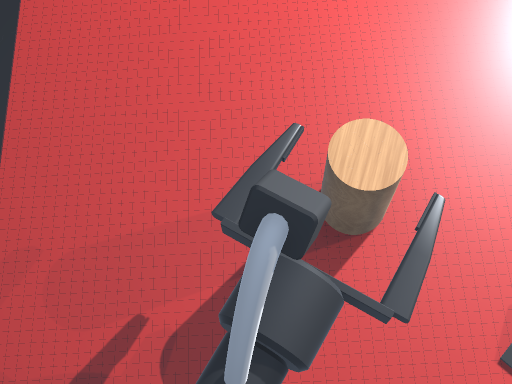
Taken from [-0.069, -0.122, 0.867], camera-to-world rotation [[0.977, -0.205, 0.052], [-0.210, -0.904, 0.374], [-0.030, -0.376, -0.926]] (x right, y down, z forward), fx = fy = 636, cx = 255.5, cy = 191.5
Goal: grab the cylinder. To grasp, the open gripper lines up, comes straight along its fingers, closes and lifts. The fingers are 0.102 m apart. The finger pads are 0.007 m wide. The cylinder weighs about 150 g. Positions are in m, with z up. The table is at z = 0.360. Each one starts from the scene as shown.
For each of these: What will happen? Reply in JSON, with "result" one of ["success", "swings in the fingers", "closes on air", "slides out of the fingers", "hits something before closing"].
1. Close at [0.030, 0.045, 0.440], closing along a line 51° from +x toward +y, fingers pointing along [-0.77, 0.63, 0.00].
{"result": "success"}
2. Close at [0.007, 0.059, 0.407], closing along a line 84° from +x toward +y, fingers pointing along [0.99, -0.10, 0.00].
{"result": "closes on air"}
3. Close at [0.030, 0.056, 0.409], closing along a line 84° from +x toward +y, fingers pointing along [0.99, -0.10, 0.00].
{"result": "success"}
